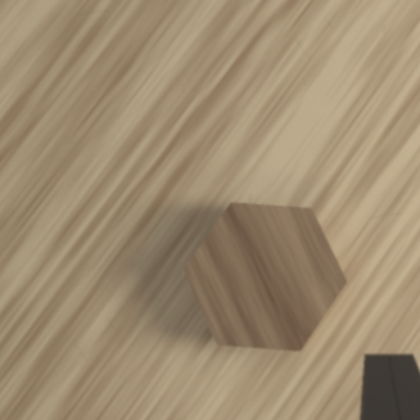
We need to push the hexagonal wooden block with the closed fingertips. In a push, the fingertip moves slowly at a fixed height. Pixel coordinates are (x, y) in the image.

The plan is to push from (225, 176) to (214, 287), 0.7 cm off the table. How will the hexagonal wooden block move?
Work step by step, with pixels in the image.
In the image, it goes mostly down.
The center of mass is at (267, 276).
The push's line passes left of the center of mass.
Pushing down, left of the center of mass, turns it counterclockwise.
Answer: It slides, and turns counterclockwise by about 40° (seen from above).
